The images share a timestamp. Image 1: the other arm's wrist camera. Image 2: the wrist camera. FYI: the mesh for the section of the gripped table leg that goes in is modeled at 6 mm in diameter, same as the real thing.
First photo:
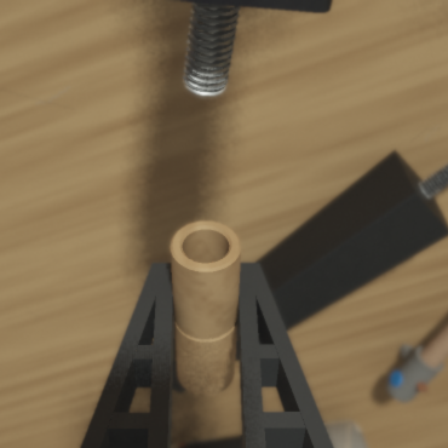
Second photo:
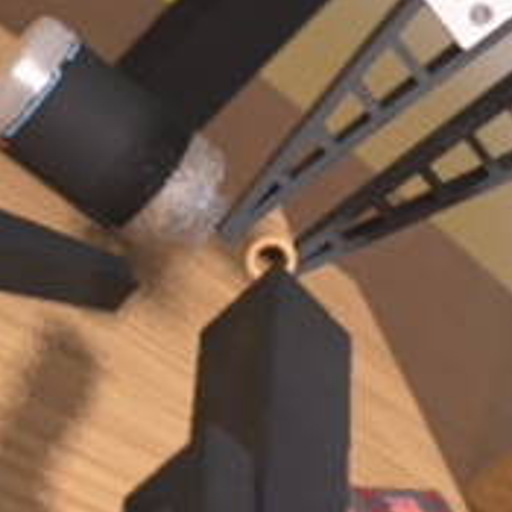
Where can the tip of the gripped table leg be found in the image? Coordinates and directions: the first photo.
(204, 83)
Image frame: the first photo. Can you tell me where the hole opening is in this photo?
(205, 243)
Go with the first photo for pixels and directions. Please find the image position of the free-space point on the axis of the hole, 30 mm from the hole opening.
(205, 77)
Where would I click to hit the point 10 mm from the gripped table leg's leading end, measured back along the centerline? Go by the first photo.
(215, 10)
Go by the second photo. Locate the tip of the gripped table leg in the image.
(277, 311)
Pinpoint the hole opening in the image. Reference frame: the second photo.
(271, 261)
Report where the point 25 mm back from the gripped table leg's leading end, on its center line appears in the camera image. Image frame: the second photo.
(274, 351)
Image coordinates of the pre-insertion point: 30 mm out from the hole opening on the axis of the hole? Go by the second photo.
(282, 310)
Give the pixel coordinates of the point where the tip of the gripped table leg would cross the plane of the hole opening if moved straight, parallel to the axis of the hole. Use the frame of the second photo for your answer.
(266, 265)
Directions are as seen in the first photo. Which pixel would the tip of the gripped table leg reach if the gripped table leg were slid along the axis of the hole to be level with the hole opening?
(205, 237)
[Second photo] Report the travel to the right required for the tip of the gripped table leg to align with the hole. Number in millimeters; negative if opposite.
1.2
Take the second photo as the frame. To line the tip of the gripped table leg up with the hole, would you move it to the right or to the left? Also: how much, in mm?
1.2 mm right
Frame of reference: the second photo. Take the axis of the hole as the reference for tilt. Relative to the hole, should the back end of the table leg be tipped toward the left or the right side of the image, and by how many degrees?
Toward the right side, 5 degrees
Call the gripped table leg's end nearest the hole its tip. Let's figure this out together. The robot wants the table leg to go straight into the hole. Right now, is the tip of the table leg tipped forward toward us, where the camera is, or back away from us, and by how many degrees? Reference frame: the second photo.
Back away from us, 6 degrees.
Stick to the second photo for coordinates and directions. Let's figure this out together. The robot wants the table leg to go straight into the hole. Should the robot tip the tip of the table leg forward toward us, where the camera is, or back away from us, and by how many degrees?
Forward toward us, 6 degrees.
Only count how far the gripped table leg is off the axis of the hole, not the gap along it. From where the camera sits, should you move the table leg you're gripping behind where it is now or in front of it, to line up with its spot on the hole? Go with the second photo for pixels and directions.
In front
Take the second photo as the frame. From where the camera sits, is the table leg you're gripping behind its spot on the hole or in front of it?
Behind
